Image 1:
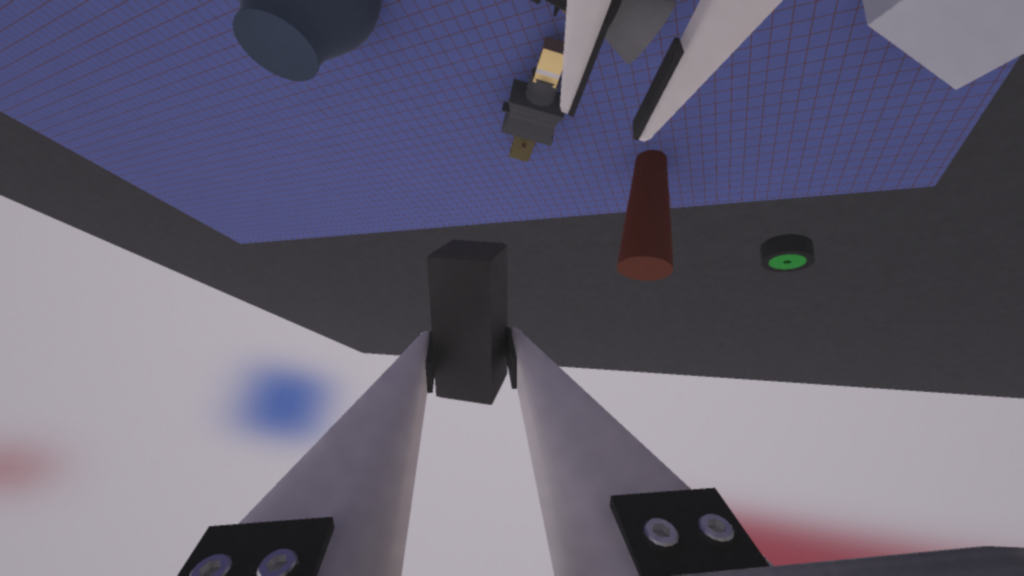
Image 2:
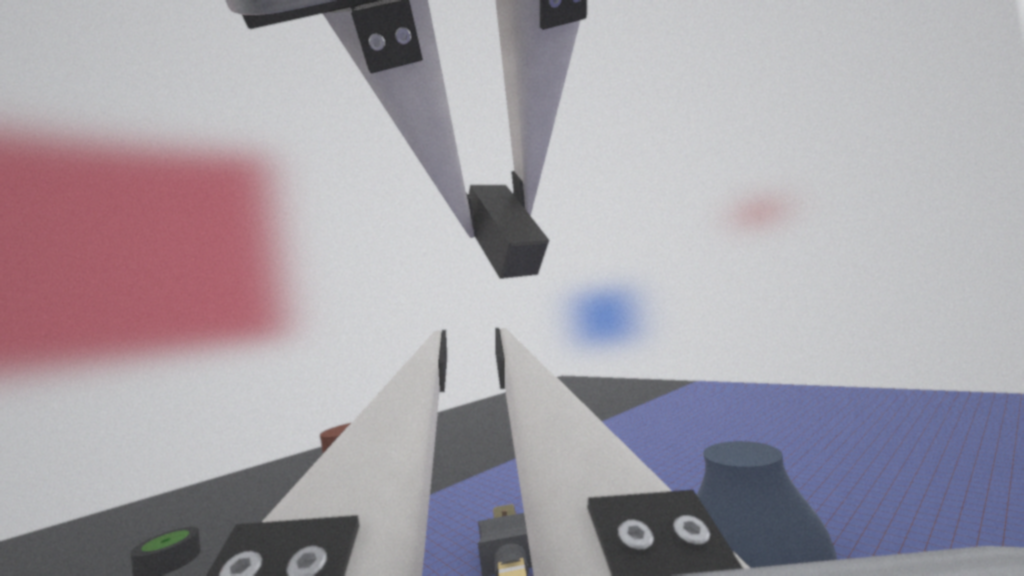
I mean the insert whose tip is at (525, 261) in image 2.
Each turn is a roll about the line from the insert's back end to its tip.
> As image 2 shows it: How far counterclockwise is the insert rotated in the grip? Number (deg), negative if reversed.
-20
